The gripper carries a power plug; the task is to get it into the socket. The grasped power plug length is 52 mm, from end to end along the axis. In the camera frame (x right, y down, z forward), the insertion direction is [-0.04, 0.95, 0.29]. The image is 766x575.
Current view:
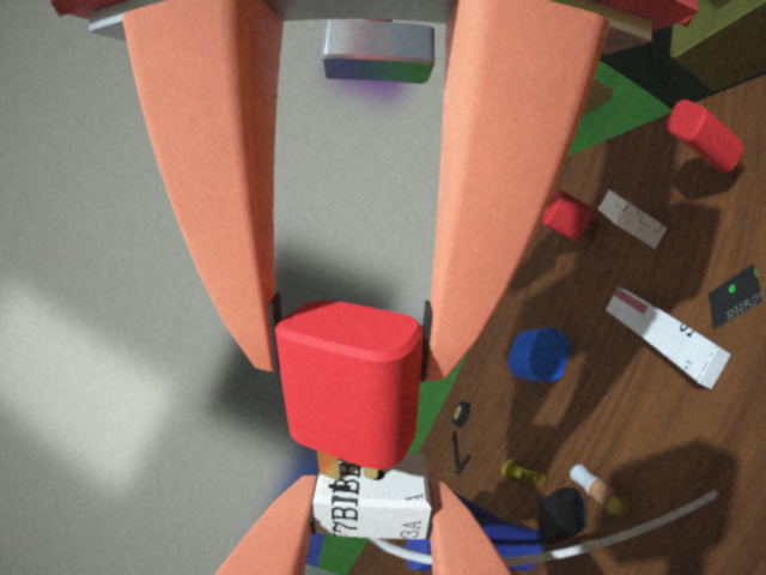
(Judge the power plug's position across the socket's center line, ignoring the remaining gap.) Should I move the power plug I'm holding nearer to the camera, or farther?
I should move it nearer.

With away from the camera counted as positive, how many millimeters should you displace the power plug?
-1.5 mm

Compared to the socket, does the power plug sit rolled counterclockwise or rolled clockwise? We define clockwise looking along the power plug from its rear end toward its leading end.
clockwise

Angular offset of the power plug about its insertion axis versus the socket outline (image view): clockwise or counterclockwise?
clockwise

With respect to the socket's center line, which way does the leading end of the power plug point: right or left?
right

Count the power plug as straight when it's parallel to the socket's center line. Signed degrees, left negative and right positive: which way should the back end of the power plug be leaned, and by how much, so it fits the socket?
+2°

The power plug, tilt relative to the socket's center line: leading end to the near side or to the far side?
far side

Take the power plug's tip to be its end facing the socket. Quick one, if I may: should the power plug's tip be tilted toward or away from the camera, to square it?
Toward

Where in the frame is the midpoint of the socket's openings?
x=357, y=473

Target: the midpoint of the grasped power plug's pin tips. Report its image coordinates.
x=354, y=468

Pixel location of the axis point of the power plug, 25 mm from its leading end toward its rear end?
x=351, y=409

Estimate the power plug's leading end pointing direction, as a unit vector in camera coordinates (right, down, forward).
[-0.01, 0.93, 0.37]

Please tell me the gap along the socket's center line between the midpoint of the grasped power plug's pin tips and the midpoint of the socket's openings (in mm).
0.7

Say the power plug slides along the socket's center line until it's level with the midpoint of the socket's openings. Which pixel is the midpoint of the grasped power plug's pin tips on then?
x=354, y=470
